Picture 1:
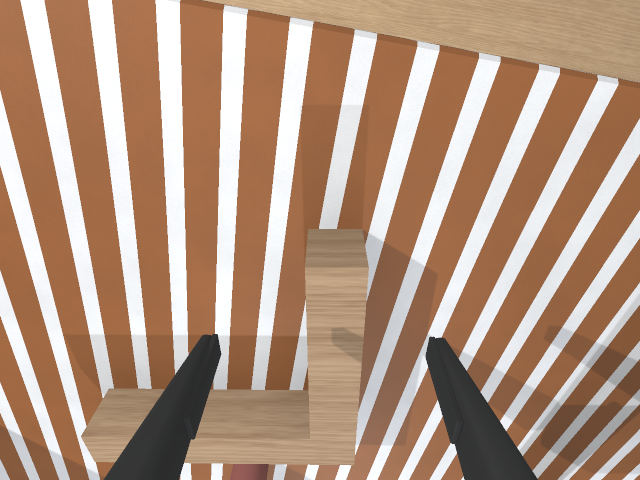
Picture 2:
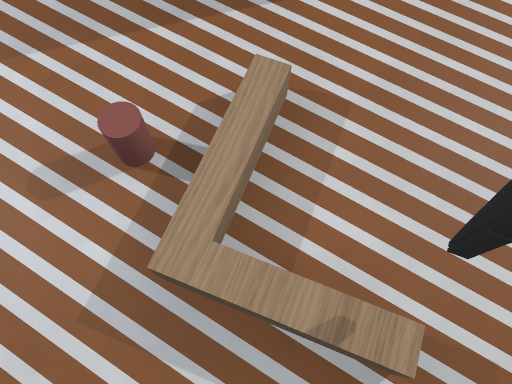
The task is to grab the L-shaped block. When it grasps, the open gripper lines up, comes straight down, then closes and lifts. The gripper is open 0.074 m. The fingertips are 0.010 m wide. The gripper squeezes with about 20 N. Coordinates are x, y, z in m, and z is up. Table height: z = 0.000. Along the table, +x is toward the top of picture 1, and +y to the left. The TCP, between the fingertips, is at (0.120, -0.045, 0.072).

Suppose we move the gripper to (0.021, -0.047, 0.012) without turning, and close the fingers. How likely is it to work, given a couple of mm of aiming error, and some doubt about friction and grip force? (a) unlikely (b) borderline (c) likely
c
